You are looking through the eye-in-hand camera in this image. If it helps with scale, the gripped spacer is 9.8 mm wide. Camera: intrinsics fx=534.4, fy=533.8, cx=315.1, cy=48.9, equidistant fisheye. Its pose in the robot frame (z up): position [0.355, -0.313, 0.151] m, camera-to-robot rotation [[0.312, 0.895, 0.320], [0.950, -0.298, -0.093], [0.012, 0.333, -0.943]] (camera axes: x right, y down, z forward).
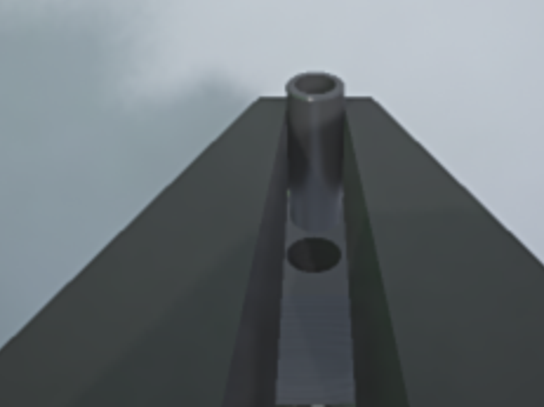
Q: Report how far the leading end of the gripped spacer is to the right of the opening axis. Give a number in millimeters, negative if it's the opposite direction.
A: 0.4
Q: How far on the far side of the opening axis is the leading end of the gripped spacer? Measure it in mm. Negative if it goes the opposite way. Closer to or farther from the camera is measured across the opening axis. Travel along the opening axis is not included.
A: -11.8
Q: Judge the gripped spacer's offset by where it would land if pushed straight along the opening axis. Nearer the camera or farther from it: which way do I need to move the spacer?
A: Farther from it.
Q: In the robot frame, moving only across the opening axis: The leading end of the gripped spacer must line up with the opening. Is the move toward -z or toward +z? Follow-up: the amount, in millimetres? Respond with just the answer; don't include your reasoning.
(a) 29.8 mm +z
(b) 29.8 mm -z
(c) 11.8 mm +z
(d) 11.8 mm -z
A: d
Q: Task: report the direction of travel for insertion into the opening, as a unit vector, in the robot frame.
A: [0.95, -0.31, 0.00]
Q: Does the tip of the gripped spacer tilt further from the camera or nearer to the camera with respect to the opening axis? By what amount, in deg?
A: 5° further
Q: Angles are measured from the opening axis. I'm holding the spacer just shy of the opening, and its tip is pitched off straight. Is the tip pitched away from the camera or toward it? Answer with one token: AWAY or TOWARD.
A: AWAY
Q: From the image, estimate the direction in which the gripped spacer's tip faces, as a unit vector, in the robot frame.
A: [0.95, -0.31, -0.09]
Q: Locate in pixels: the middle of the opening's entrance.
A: [313, 254]
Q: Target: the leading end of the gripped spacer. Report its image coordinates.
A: [315, 214]
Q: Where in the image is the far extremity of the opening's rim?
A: [313, 237]
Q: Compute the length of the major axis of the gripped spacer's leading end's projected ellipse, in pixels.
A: 51
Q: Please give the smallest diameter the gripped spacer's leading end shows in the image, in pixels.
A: 34
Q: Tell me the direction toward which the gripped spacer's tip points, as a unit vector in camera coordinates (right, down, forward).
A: [0.00, 0.91, 0.41]
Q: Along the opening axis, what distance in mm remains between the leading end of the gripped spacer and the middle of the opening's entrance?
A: 20.6 mm
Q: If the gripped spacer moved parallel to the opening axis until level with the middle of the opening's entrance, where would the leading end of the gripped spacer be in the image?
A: [315, 290]
